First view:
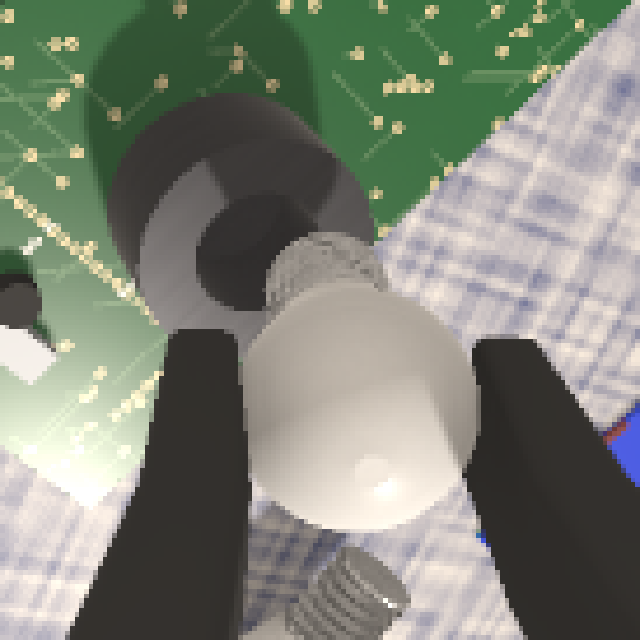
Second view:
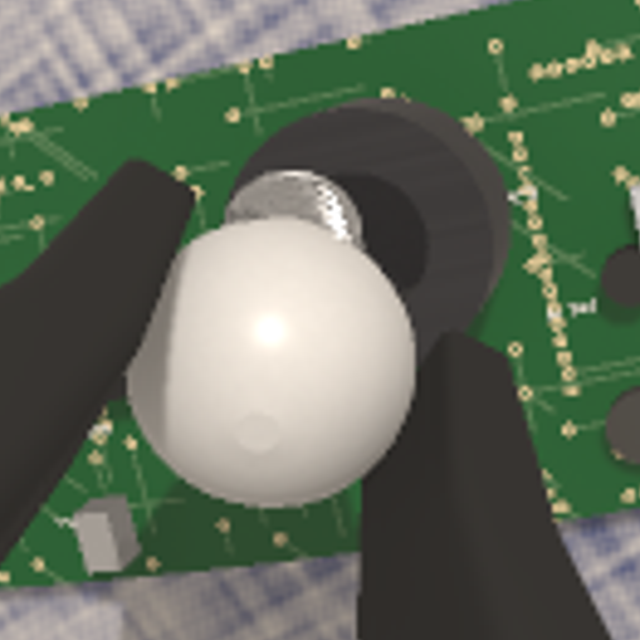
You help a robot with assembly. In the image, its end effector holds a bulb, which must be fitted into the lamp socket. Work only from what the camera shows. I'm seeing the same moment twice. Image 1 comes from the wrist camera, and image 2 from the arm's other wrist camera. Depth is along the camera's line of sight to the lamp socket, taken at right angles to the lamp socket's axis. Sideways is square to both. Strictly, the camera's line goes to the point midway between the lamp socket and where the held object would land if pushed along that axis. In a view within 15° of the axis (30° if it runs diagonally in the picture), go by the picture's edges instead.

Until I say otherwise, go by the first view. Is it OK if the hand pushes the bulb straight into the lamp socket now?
Not yet. Tilt the bulb's tail end 10° right and 13° away from the camera, pivoting on its leading end. Move the bulb 3.3 mm left and 2.5 mm towards the camera. Then slide it straight in.
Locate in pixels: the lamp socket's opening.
x=258, y=253
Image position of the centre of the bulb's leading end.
x=325, y=286
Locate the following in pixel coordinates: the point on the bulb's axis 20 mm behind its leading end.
x=350, y=382
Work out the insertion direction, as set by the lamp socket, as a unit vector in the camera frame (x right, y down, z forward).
[-0.26, -0.51, 0.82]
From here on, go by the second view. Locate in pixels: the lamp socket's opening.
x=355, y=246
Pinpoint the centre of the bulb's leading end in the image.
x=293, y=233
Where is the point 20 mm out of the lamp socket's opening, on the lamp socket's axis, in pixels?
x=296, y=290
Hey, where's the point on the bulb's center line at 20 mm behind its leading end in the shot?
x=275, y=334
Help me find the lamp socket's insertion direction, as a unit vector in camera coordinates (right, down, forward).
[0.21, 0.03, 0.98]
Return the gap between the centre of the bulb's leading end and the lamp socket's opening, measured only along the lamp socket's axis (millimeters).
7.8 mm
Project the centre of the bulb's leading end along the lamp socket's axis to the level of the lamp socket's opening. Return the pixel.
x=316, y=219
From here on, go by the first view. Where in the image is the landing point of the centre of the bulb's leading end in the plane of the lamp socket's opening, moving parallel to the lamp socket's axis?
x=297, y=250
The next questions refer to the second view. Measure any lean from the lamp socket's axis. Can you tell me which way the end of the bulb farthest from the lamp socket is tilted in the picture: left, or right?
Right
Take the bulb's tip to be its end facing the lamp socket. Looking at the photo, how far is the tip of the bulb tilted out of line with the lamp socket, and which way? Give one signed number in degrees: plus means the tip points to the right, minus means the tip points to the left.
-11°
